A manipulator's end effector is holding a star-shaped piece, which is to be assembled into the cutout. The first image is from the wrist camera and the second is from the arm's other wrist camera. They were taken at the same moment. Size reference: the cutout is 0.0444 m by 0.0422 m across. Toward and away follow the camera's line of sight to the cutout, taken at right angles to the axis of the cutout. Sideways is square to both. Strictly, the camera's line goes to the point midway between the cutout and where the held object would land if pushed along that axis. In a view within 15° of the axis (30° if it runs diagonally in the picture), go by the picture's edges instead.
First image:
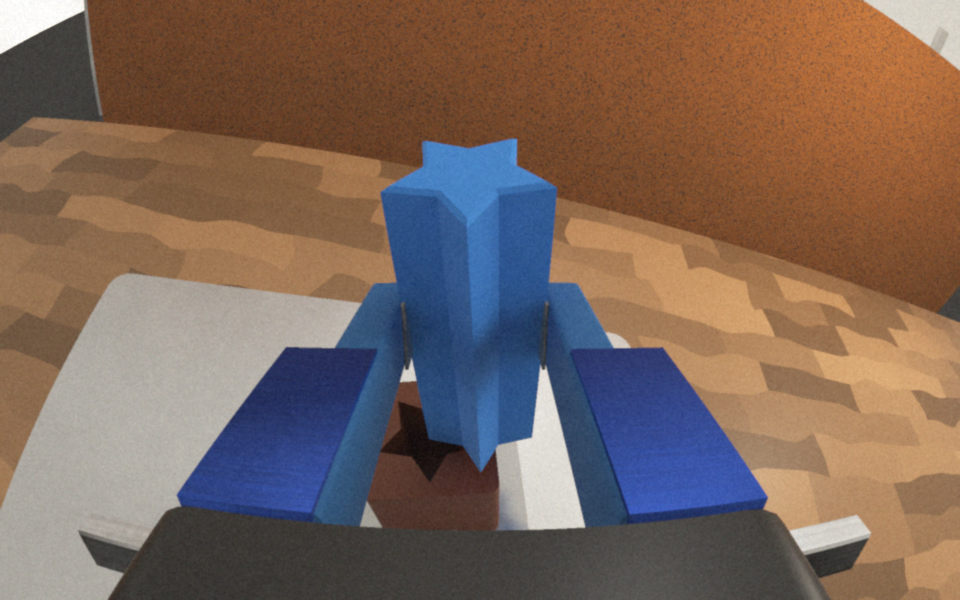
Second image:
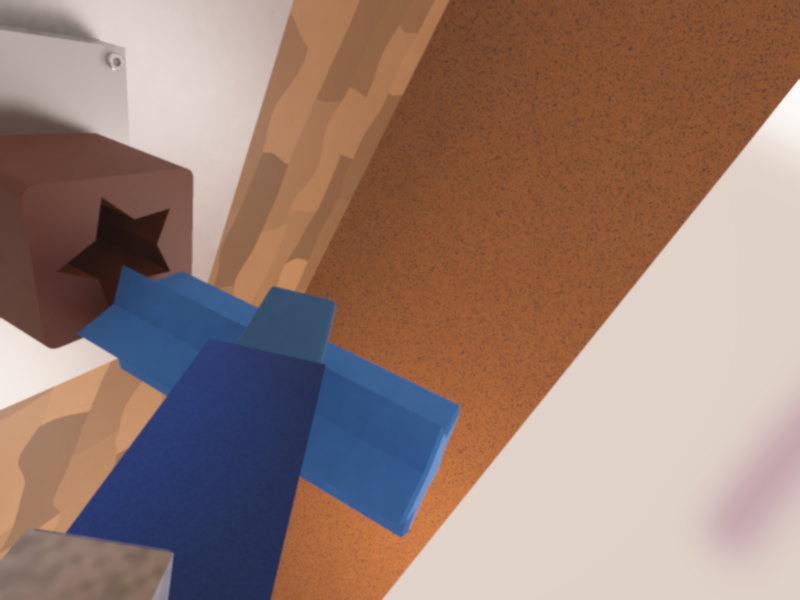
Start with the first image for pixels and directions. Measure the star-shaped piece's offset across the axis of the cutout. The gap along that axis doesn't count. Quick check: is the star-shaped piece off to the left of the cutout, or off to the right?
It's off to the right.

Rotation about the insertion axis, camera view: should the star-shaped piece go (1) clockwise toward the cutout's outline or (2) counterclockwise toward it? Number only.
2

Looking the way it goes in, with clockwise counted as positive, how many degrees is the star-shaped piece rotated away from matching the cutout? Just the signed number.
+5

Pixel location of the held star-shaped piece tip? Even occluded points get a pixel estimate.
[480, 426]

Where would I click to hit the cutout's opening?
[428, 434]

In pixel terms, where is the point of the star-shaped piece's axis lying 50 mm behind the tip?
[477, 354]

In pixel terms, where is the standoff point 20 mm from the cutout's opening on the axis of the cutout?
[423, 410]

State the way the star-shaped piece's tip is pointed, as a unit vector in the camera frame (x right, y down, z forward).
[0.03, 0.70, 0.72]

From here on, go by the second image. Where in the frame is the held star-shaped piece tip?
[137, 312]

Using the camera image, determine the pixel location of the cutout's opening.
[125, 252]

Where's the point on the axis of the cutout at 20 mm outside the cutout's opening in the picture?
[166, 272]

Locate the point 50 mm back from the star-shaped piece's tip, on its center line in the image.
[239, 367]

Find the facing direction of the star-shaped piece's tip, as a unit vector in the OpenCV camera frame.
[-0.88, -0.37, 0.30]

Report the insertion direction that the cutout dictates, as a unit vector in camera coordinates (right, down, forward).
[-0.88, -0.37, 0.30]

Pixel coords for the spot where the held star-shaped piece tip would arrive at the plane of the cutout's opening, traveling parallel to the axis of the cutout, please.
[128, 307]

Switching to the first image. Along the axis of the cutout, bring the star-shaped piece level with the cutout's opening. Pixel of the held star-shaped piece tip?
[480, 431]

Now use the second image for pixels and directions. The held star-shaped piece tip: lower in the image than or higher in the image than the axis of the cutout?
Lower
